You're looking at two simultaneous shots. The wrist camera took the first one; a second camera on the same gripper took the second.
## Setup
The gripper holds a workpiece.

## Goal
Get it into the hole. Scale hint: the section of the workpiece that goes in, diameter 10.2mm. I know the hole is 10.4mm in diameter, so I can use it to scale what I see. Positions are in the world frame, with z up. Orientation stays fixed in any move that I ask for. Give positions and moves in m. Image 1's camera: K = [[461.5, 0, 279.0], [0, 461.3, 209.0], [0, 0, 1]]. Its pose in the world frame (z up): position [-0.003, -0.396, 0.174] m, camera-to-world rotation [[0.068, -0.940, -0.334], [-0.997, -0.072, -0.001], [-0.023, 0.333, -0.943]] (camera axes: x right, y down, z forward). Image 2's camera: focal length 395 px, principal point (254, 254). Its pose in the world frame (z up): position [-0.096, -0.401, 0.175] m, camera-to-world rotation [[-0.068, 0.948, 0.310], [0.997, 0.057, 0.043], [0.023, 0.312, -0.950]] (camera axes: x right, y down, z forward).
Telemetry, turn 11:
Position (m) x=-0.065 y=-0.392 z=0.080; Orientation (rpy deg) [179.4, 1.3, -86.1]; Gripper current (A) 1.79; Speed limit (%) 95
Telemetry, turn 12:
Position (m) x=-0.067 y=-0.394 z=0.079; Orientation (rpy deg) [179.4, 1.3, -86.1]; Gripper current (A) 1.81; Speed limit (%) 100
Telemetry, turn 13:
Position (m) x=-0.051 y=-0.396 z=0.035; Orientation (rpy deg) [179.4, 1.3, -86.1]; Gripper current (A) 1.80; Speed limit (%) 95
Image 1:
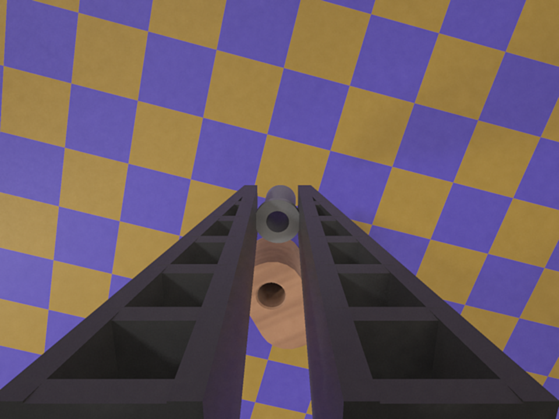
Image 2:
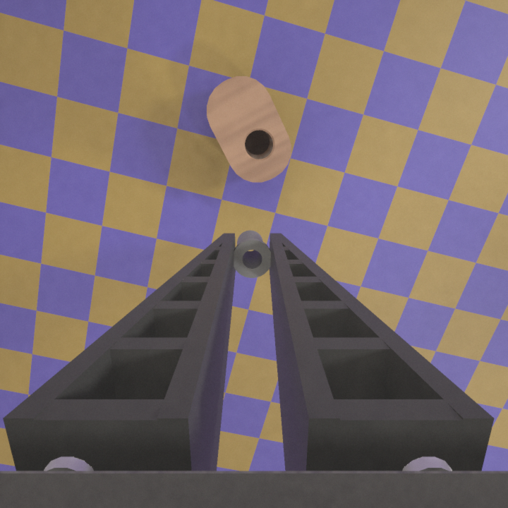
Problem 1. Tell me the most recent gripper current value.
1.80 A
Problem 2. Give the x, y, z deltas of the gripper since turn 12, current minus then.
x=0.016 y=-0.002 z=-0.044
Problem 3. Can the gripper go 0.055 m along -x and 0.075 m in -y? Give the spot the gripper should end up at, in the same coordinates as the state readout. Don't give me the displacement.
x=-0.106 y=-0.471 z=0.035
